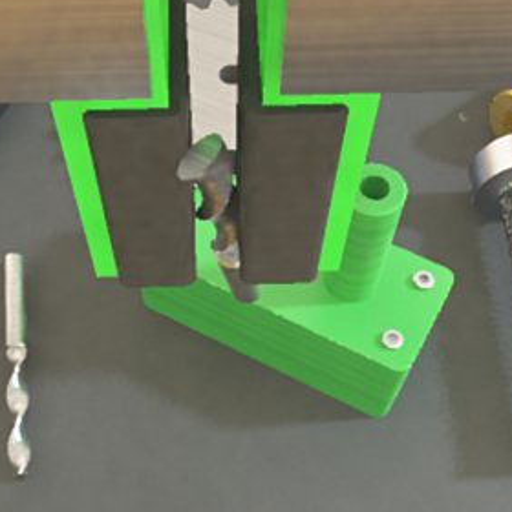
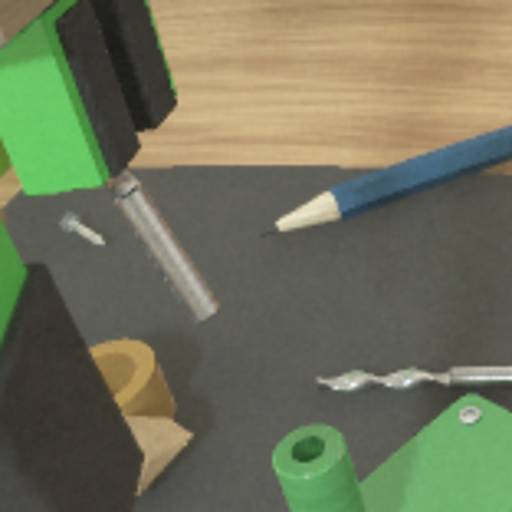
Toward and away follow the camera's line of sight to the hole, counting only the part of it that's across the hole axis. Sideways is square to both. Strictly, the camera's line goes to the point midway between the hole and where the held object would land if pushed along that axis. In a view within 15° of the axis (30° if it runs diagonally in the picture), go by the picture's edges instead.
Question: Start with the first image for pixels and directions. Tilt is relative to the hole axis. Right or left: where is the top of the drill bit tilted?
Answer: left
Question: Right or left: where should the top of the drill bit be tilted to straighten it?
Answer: right
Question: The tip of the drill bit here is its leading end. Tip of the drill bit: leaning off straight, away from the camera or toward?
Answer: Away
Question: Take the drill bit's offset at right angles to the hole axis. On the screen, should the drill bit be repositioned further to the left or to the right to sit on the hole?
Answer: It should be repositioned further to the right.
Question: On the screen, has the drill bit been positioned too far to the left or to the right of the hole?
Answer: It has been positioned too far to the left.
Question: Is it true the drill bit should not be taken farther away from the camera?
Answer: No
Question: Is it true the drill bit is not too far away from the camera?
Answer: Yes
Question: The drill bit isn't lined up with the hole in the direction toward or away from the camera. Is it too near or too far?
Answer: Too near
